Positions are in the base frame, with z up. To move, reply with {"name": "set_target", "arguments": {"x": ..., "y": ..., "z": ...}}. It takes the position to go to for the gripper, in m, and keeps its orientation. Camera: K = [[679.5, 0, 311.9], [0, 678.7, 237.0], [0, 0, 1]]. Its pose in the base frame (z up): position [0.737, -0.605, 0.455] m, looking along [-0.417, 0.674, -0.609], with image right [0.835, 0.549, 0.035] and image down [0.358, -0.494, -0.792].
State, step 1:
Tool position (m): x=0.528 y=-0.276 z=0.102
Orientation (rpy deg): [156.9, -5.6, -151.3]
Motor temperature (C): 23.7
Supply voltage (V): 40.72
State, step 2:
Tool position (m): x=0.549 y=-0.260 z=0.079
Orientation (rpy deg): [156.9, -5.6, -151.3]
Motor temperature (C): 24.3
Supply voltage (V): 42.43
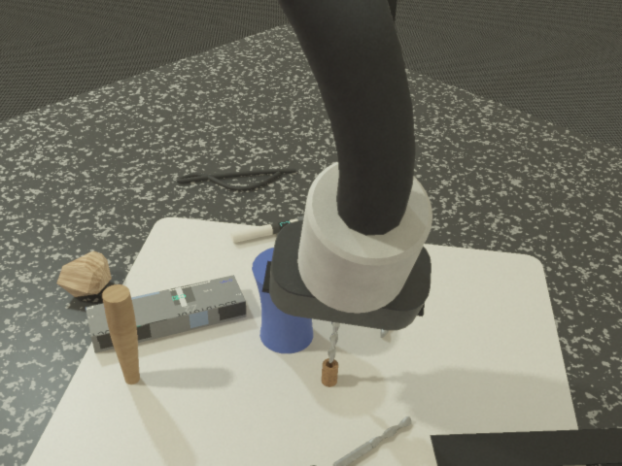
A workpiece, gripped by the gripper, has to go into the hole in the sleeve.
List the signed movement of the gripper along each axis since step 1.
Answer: x=0.021 y=0.016 z=-0.023

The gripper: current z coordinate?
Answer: 0.079 m
